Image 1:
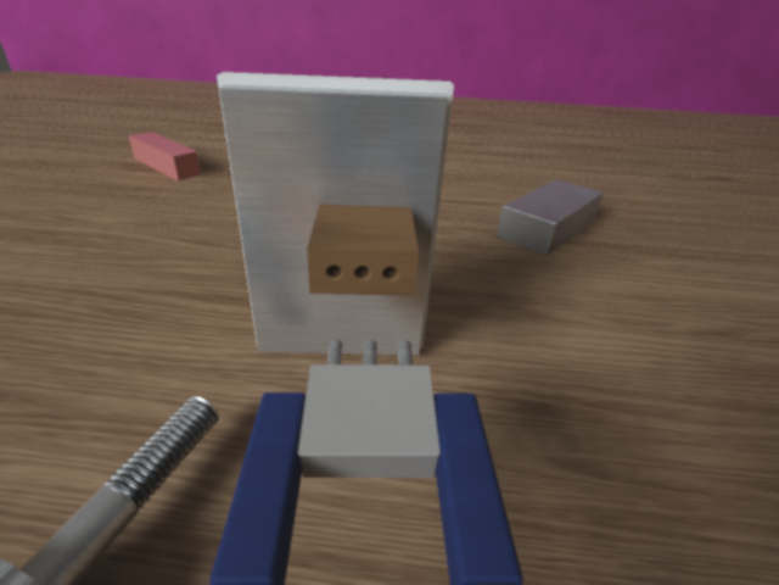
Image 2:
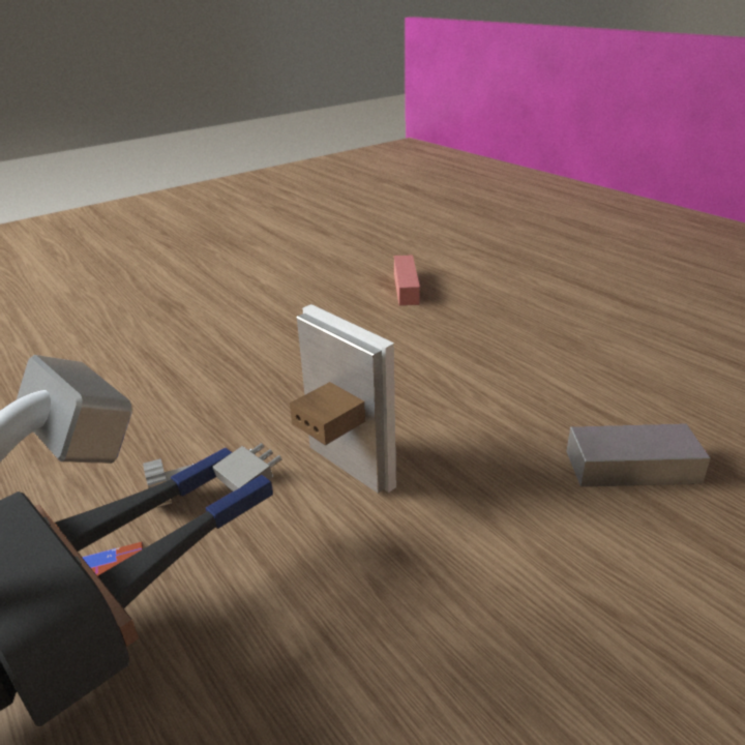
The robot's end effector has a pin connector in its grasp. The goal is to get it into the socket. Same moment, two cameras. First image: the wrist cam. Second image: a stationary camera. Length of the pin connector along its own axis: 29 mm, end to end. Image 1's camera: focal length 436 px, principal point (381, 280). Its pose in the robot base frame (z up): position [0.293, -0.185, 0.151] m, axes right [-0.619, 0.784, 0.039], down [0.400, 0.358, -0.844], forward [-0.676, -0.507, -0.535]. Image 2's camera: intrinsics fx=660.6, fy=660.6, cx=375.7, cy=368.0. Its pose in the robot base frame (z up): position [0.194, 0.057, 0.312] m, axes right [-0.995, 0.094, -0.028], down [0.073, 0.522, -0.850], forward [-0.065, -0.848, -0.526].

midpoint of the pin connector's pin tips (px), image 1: (370, 344)
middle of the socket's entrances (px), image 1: (362, 273)
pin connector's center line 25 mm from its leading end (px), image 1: (369, 444)
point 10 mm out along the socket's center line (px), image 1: (361, 292)
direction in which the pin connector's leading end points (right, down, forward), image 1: [-0.01, -0.65, 0.76]
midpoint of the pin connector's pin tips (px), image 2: (271, 451)
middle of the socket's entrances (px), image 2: (307, 424)
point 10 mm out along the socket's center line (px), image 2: (293, 431)
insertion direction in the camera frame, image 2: [0.71, -0.39, 0.59]
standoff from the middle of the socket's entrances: 0.0276 m
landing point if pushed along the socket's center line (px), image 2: (310, 429)
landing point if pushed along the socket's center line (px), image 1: (371, 280)
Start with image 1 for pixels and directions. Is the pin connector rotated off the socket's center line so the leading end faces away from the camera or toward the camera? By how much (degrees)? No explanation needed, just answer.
toward, 8 deg
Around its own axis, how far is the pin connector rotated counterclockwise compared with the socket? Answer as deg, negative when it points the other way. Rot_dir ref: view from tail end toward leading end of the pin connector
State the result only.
1
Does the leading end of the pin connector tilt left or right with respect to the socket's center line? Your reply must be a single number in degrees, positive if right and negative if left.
0
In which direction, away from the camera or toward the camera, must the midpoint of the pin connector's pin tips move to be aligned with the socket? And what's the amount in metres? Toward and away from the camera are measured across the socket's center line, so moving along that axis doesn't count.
toward, 0.0025 m
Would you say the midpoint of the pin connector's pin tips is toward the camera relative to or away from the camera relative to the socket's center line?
away
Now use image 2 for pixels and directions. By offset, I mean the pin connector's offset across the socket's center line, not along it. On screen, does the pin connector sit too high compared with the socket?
No
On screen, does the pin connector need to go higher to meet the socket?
Yes
